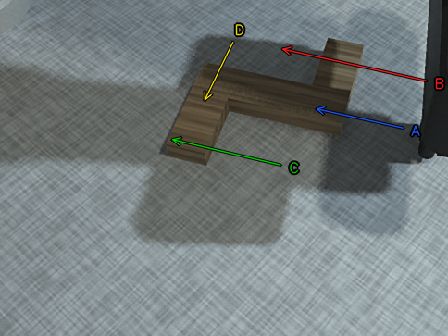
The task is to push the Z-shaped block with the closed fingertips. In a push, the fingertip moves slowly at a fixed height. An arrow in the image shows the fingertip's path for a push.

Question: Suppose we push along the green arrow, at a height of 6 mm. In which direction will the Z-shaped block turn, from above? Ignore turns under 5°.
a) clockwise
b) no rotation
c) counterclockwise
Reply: a
